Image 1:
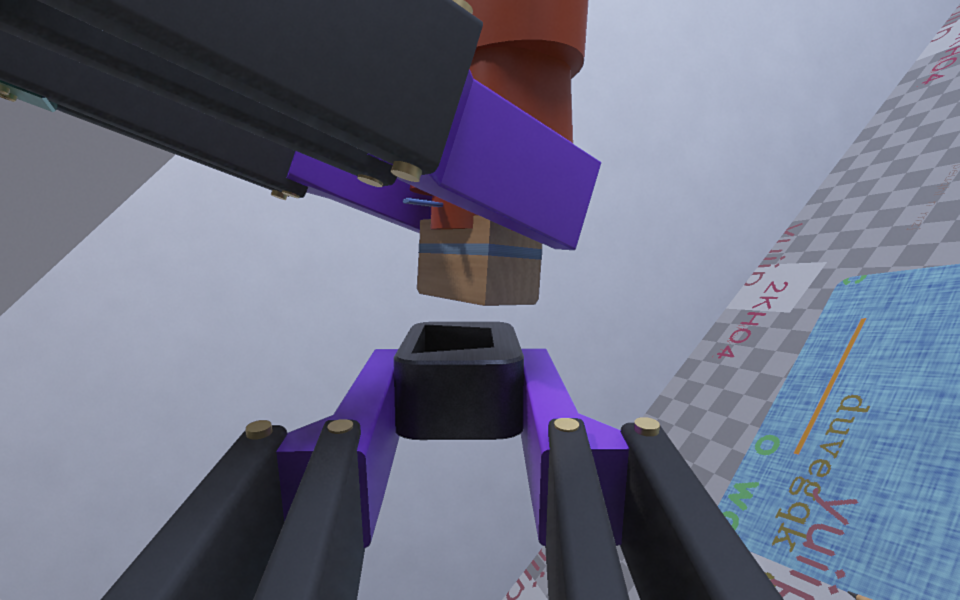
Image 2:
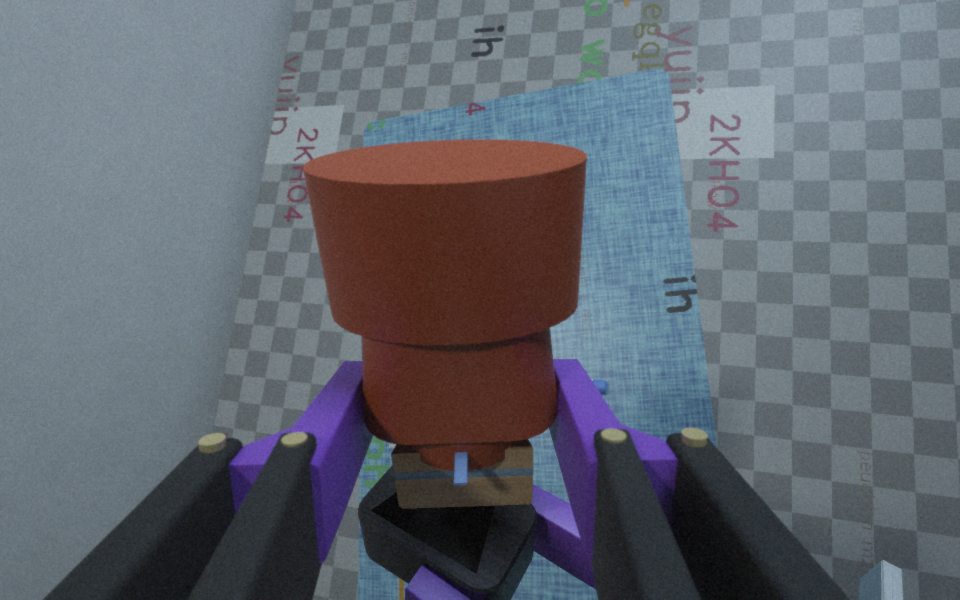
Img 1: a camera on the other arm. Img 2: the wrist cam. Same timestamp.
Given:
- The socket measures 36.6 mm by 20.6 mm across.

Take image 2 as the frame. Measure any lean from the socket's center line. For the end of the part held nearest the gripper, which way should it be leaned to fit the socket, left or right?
right
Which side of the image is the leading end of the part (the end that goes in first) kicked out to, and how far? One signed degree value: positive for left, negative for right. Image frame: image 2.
-1.7°
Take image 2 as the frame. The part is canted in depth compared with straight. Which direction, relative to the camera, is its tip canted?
Toward the camera
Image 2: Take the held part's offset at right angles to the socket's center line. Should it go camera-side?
Yes.
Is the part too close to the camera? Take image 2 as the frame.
No.
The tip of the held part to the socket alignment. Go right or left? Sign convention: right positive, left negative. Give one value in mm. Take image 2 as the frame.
-7.6
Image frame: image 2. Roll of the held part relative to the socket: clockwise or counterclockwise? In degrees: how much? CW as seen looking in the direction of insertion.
31.6° counterclockwise
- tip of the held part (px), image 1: (480, 300)
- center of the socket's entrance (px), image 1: (455, 337)
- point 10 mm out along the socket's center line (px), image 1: (455, 301)
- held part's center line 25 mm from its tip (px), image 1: (485, 206)
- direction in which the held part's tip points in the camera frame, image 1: [-0.06, 1.00, 0.06]
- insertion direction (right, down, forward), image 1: [0.00, 0.99, 0.14]
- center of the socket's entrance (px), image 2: (441, 512)
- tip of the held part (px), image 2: (466, 478)
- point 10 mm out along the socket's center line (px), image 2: (440, 491)
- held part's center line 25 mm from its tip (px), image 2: (462, 412)
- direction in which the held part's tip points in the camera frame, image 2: [0.03, 0.88, 0.48]
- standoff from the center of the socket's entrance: 11.1 mm
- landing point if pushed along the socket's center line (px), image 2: (466, 502)
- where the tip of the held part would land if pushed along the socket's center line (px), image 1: (480, 340)
